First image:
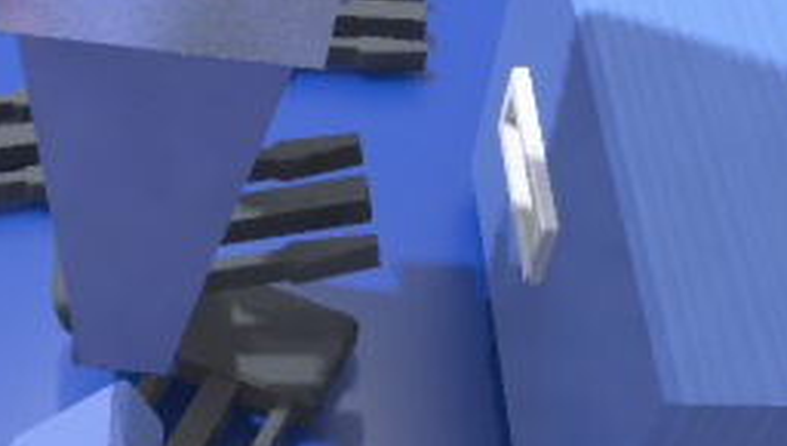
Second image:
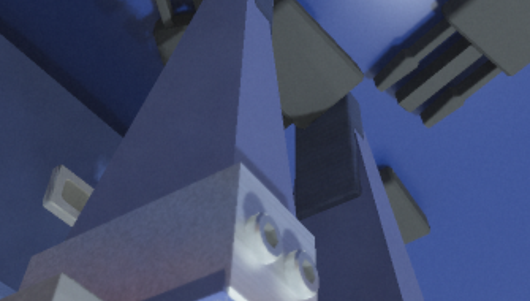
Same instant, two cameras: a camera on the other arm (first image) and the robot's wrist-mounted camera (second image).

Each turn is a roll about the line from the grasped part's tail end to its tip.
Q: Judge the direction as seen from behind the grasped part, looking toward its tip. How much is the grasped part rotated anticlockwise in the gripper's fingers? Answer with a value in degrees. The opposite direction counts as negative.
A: -1
